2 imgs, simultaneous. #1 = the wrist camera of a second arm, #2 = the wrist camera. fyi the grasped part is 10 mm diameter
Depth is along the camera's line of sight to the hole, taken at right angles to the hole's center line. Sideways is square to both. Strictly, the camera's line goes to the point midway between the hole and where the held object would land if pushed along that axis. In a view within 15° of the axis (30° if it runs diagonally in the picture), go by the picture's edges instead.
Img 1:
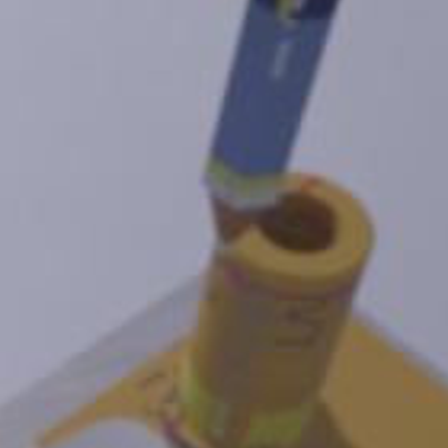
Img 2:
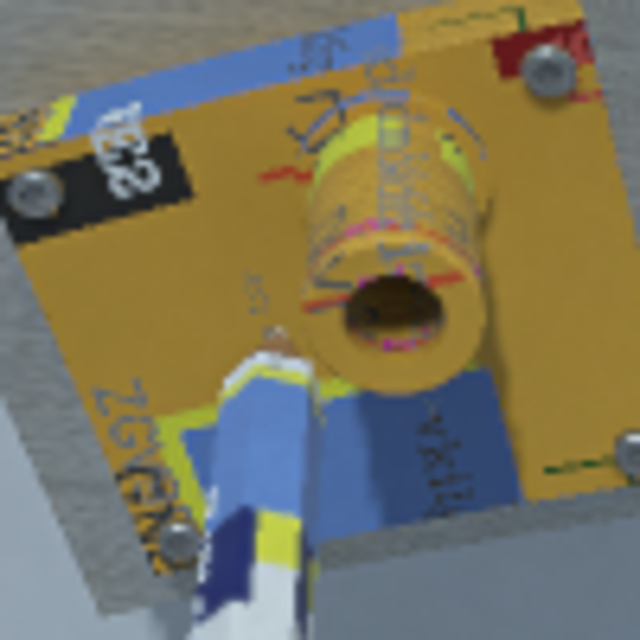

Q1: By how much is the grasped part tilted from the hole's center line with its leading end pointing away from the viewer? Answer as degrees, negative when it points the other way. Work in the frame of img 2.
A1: -1
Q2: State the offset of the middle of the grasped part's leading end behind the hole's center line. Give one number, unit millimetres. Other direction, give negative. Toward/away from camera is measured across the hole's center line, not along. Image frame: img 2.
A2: +1.6
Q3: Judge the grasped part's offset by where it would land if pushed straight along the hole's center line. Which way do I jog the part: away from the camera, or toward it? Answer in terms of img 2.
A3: toward
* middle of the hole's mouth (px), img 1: (298, 222)
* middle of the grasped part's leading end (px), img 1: (222, 250)
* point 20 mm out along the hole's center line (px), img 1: (335, 99)
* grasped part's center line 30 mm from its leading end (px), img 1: (276, 62)
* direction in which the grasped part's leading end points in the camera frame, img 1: [0.00, 0.61, 0.79]
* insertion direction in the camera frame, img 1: [0.01, 0.63, 0.78]
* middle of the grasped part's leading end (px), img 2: (279, 332)
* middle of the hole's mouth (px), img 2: (394, 319)
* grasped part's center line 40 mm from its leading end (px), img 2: (259, 554)
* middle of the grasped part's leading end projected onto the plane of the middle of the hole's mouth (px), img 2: (279, 327)
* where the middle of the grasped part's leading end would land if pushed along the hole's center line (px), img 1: (221, 257)
